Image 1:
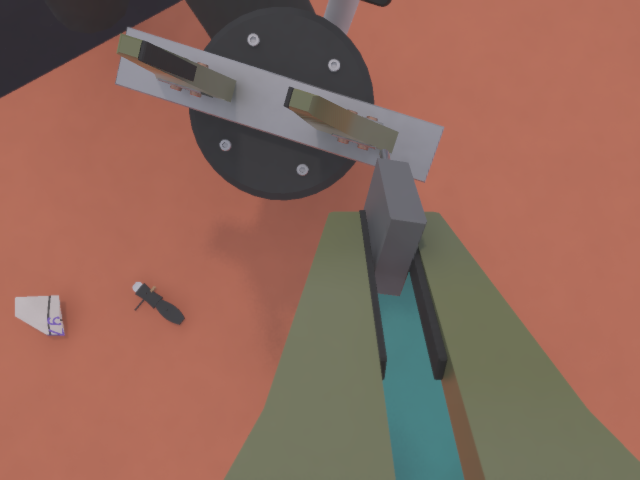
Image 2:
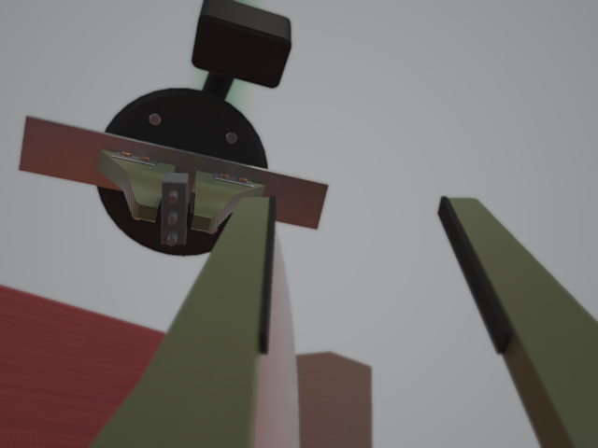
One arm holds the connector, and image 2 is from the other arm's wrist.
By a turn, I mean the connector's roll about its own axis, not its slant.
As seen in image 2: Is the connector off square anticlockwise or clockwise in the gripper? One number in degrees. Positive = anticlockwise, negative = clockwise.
9.7

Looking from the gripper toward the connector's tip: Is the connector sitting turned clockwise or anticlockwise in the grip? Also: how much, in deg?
9.7 deg clockwise

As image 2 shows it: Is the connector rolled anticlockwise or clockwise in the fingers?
anticlockwise

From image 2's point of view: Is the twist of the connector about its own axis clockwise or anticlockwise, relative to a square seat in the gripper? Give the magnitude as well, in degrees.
9.7 deg anticlockwise
